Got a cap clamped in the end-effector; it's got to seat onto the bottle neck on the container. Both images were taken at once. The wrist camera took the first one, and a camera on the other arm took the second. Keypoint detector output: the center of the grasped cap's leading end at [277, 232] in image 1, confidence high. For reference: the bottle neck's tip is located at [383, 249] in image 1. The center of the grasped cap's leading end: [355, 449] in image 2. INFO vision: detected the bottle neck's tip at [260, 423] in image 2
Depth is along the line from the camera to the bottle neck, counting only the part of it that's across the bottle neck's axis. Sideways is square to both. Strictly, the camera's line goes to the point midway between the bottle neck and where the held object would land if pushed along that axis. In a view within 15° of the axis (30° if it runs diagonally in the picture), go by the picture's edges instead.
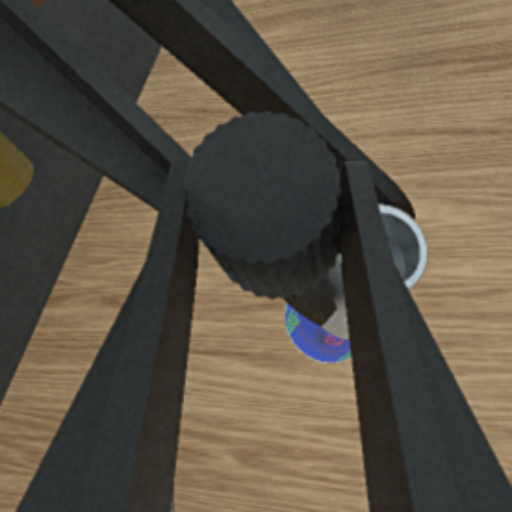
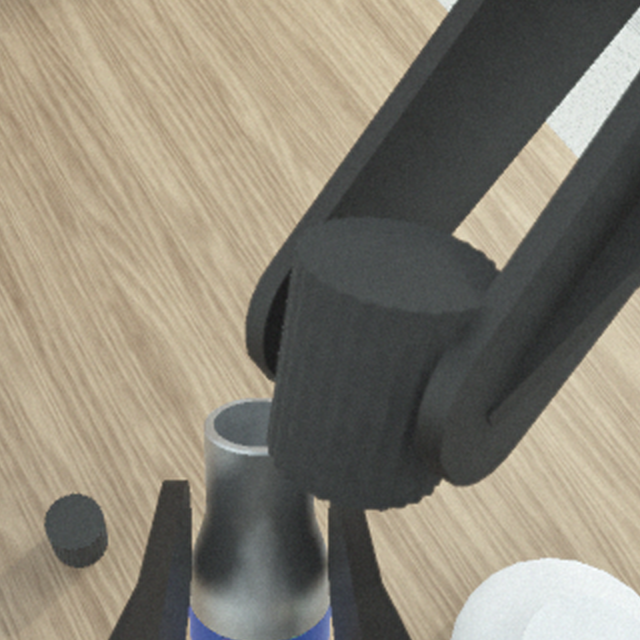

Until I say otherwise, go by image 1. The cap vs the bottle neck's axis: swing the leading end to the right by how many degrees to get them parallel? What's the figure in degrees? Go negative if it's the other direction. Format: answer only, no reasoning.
-9

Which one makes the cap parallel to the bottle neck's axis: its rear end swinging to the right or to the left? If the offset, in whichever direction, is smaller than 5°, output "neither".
Right

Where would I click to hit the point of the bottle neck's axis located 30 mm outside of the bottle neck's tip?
[420, 203]

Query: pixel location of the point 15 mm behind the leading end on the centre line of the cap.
[269, 209]

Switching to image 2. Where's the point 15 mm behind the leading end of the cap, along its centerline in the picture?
[376, 357]

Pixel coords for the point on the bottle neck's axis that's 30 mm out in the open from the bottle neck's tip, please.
[260, 237]

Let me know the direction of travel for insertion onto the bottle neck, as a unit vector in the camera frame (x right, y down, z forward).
[0.00, 0.88, 0.47]

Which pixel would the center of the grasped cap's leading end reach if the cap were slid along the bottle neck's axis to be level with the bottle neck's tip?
[353, 481]

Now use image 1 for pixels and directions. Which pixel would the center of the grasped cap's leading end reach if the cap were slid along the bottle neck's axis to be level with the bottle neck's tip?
[275, 239]
